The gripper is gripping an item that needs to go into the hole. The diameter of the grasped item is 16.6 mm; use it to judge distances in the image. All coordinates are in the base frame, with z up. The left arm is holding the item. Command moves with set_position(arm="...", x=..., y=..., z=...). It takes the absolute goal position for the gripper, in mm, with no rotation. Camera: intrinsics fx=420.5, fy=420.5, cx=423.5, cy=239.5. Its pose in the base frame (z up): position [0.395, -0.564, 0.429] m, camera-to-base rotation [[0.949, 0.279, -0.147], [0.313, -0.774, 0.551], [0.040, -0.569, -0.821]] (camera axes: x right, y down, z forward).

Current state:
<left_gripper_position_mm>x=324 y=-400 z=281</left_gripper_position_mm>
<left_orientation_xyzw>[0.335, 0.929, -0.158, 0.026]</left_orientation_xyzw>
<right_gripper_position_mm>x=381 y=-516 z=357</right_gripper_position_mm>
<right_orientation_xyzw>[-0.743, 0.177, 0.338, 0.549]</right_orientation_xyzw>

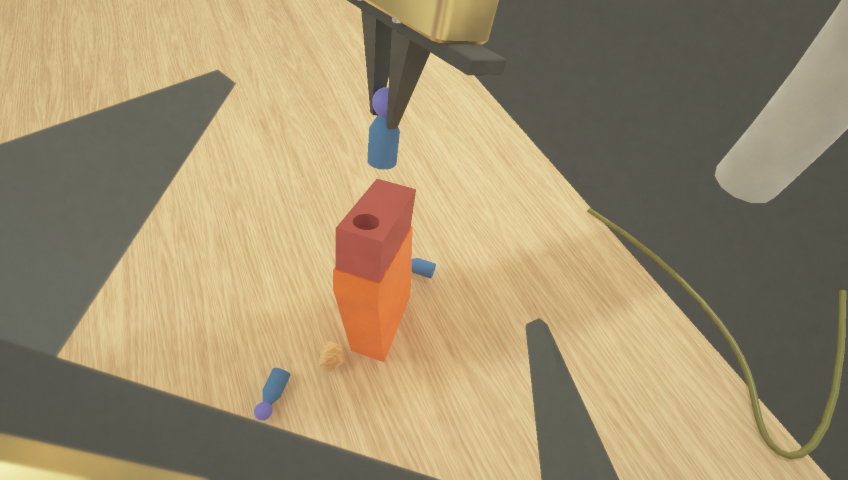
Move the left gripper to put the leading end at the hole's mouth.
set_position(arm="left", x=315, y=-411, z=235)
